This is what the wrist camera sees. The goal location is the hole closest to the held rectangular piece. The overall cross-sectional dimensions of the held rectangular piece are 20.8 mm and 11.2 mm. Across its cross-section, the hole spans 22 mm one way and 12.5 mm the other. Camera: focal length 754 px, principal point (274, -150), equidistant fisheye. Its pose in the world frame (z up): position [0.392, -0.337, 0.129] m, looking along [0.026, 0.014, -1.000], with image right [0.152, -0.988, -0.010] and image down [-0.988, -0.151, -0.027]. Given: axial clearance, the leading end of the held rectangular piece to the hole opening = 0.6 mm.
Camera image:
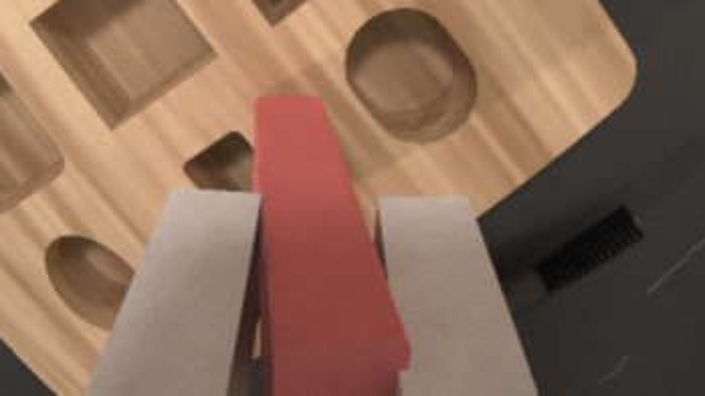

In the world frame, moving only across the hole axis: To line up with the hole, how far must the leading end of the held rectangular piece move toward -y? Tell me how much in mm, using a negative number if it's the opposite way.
-5.6

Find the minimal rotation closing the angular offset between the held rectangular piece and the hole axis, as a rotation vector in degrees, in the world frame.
[-3, 0, 0]

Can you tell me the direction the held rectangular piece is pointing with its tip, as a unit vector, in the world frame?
[0.00, 0.06, -1.00]

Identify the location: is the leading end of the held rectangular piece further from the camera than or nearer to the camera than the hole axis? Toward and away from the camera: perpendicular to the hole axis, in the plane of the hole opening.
Nearer

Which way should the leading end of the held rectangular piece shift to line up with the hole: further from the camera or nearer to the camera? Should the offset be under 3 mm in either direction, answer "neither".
Further

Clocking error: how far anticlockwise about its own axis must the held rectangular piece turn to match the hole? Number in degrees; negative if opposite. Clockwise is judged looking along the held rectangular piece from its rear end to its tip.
39

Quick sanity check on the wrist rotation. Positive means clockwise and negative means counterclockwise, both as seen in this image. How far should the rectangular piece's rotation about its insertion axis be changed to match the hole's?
-39°

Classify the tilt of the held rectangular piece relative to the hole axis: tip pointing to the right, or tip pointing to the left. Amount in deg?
Left, 3°

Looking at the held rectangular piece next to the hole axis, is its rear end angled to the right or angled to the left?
Right
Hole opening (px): (247, 194)
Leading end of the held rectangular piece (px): (287, 153)
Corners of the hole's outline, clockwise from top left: (178, 166), (236, 127), (314, 219), (257, 256)
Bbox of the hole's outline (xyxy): [178, 127, 314, 256]
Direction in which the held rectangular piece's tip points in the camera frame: [-0.05, 0.01, 1.00]
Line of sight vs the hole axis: 25°
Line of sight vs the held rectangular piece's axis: 23°
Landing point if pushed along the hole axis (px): (287, 152)
